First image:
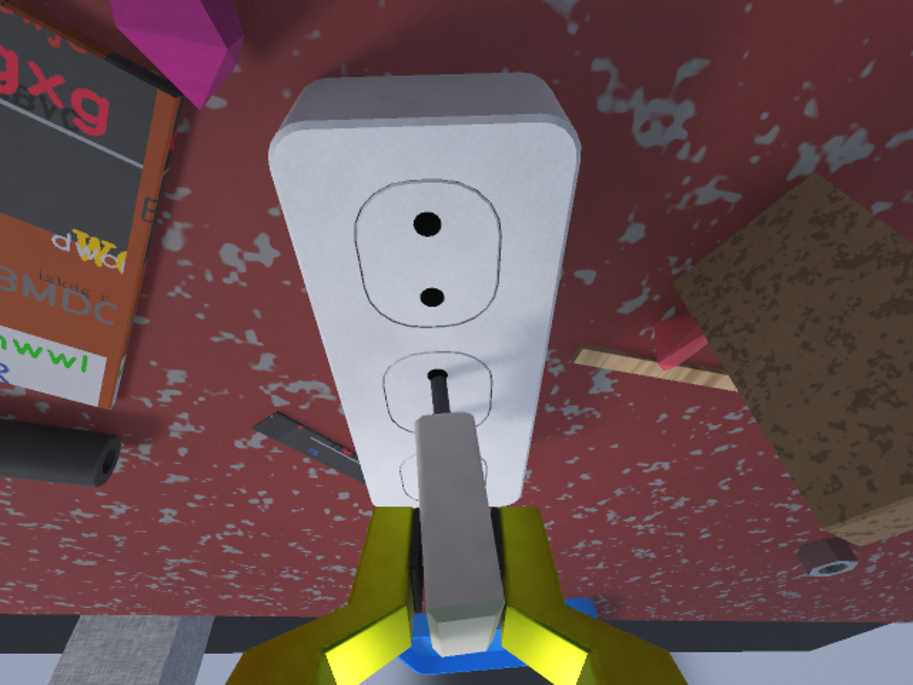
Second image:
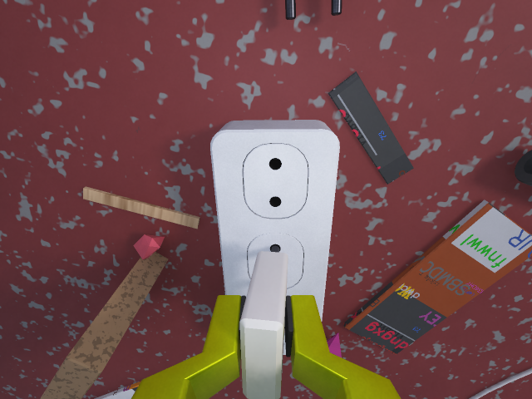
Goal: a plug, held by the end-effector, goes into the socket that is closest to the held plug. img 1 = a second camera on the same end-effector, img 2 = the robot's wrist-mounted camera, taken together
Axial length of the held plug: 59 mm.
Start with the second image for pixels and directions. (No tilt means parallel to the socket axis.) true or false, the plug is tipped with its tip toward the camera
false
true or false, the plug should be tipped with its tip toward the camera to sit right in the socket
true
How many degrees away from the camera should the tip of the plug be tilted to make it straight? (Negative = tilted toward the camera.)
-3°
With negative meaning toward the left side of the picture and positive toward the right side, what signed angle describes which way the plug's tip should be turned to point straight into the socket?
-4°
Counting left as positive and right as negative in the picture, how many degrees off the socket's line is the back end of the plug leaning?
4°
